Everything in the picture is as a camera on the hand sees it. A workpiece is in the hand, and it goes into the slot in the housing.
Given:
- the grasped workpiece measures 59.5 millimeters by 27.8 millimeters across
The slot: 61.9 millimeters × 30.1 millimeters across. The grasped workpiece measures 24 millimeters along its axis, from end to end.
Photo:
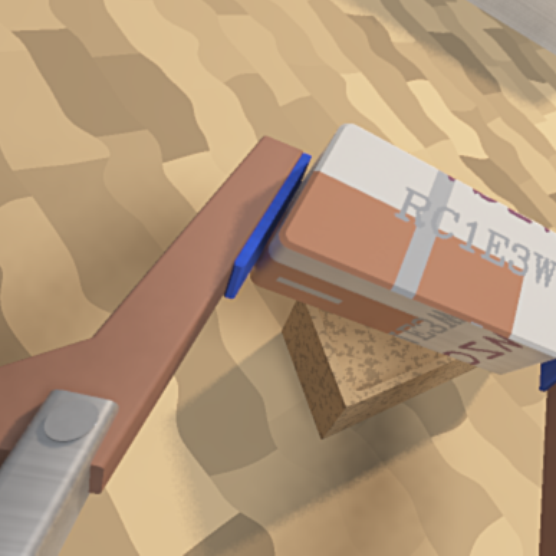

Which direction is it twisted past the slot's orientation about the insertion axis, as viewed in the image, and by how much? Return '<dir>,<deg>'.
clockwise,39
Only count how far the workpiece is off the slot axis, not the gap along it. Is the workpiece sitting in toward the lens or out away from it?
in
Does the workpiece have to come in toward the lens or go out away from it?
out
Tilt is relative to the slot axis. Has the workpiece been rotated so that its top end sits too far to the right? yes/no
yes
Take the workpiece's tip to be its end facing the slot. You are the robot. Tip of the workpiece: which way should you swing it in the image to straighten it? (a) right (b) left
a
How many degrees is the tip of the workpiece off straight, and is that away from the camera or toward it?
10°, away from the camera
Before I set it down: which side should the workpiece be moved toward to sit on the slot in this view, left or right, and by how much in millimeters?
Right, 9.4 millimeters
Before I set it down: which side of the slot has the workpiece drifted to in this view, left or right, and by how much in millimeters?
Left, 9.4 millimeters
